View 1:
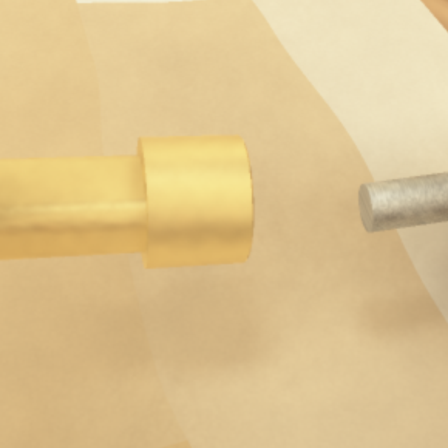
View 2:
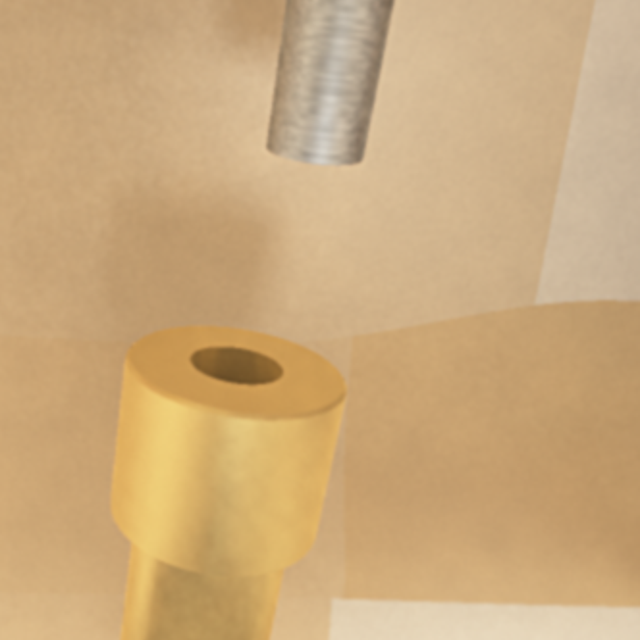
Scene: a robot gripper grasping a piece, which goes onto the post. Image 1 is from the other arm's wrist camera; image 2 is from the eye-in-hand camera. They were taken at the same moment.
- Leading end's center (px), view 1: (241, 199)
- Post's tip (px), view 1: (365, 208)
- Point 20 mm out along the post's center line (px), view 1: (224, 228)
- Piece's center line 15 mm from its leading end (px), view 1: (130, 203)
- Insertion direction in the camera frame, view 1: [0.97, -0.14, 0.21]
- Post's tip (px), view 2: (314, 152)
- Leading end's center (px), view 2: (236, 364)
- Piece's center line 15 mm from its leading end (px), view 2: (211, 523)
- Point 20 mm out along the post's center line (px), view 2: (274, 392)
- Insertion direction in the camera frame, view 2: [0.09, -0.89, -0.44]
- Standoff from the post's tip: 16.9 mm
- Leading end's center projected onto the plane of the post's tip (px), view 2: (266, 153)
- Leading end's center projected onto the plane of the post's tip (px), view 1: (359, 182)
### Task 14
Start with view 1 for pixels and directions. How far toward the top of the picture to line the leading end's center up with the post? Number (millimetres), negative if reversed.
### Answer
-3.6
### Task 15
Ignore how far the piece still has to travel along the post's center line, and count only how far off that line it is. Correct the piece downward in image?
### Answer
Yes
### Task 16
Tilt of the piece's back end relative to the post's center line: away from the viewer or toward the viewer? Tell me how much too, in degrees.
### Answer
3° toward
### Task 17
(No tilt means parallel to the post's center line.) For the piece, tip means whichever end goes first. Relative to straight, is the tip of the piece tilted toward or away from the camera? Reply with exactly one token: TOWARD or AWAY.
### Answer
AWAY
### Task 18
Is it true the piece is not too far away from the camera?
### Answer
No
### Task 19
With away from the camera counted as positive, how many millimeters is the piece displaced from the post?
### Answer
1.4 mm
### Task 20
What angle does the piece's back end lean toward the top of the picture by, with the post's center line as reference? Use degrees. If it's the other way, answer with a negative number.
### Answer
5
